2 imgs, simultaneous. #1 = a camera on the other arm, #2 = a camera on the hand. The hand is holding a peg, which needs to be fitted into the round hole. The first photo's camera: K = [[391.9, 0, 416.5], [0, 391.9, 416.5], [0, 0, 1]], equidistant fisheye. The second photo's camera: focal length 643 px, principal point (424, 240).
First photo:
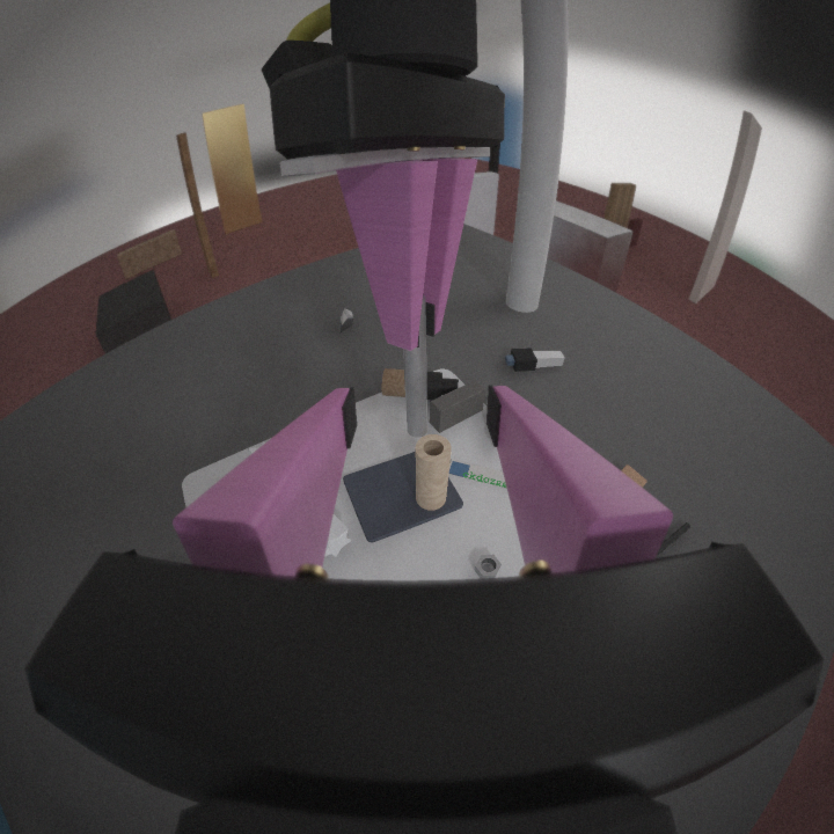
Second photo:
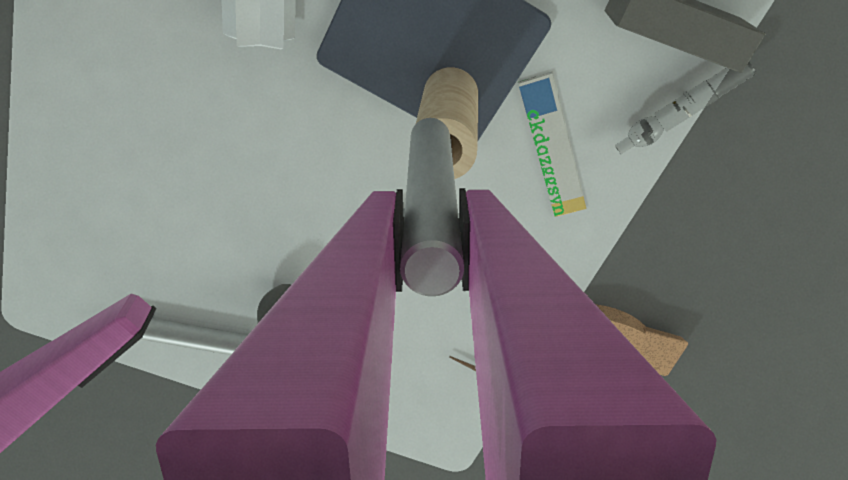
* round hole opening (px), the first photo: (433, 447)
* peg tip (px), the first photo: (417, 431)
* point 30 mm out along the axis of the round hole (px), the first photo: (434, 416)
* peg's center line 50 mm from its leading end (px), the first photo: (415, 364)
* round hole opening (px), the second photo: (443, 150)
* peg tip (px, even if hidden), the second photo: (430, 136)
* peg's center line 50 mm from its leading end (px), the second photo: (431, 193)
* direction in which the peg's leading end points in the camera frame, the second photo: [0.00, -0.44, 0.90]
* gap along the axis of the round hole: 12.6 mm
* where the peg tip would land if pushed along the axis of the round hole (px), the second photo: (432, 122)
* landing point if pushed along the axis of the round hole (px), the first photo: (417, 444)
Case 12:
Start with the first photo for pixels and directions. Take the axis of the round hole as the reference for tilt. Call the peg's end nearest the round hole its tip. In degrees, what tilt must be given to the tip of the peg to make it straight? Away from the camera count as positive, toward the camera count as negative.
+6.3°
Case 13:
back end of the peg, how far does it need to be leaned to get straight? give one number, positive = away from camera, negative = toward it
-6.3°
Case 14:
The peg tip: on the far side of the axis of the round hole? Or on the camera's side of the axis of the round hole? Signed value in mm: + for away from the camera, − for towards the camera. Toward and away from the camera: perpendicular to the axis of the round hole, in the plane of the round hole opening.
+2.8
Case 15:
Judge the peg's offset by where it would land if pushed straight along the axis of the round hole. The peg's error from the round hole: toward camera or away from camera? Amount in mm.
Away from camera, 2.8 mm.
